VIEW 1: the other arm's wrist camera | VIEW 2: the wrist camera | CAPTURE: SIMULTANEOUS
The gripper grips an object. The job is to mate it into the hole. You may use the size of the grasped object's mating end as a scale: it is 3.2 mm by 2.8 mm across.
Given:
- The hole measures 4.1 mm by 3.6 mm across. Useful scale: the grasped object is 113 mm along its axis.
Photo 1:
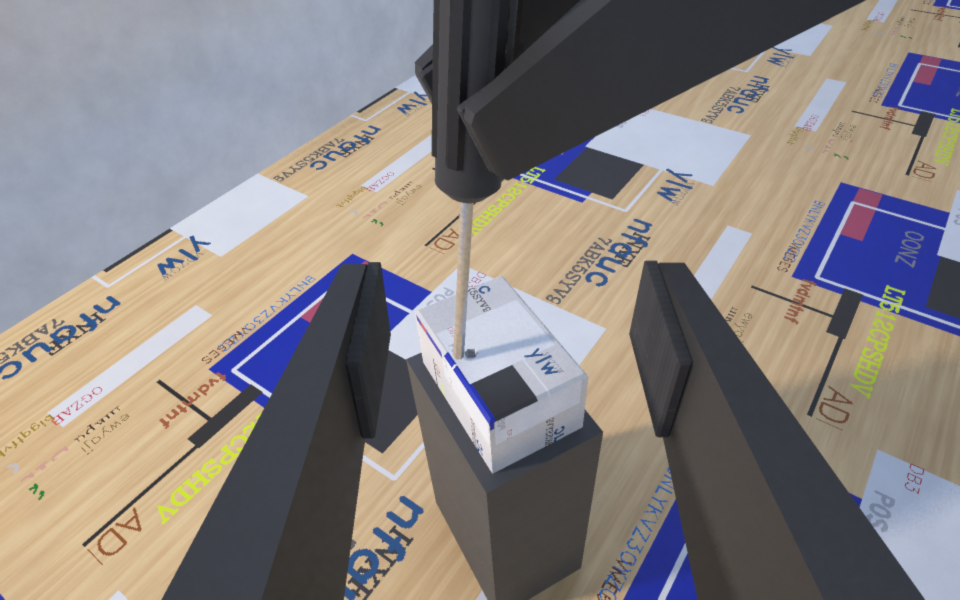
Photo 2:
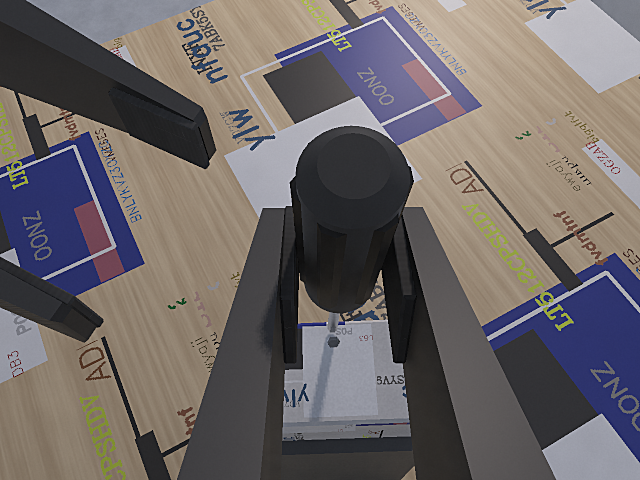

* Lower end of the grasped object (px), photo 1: (458, 356)
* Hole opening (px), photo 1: (471, 353)
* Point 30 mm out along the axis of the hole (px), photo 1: (464, 280)
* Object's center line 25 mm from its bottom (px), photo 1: (462, 290)
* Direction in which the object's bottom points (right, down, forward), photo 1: [-0.06, 0.77, 0.63]
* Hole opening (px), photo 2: (333, 342)
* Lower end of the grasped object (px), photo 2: (332, 328)
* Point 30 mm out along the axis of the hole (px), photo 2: (331, 308)
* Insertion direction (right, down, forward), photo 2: [0.05, 0.47, 0.88]
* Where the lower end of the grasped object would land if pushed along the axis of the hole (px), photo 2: (332, 329)
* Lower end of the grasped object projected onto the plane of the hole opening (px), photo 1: (458, 359)
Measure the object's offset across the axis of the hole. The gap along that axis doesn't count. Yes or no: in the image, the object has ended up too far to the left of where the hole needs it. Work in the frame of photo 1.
Yes
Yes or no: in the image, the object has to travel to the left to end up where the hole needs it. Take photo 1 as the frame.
No
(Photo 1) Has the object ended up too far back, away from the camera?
No
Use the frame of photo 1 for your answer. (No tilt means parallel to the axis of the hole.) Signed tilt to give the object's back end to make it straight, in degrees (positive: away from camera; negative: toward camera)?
-5.3°
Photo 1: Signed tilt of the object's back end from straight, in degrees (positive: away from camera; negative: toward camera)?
+5.3°
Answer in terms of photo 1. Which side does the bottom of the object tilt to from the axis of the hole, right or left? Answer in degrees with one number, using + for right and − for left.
-6.8
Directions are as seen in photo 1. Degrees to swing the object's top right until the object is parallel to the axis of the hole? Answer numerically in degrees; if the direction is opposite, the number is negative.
-6.8
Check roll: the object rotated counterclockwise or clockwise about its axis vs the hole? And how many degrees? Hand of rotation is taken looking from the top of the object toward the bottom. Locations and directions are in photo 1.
1.6 degrees clockwise
